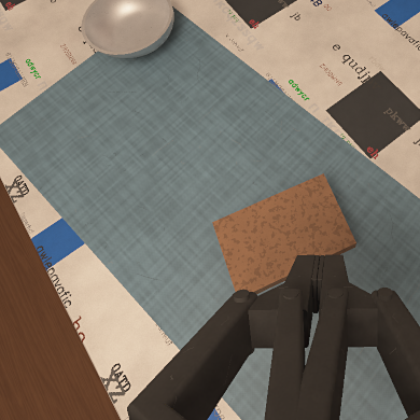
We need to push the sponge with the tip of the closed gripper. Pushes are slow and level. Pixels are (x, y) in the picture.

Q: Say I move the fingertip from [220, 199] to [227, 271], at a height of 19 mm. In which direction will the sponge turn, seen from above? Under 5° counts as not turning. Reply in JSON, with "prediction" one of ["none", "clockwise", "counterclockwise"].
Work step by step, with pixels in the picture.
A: In the picture, it goes mostly down.
The center of mass is at [286, 235].
The push's line passes left of the center of mass.
Pushing down, left of the center of mass, turns it counterclockwise.
Answer: {"prediction": "counterclockwise"}
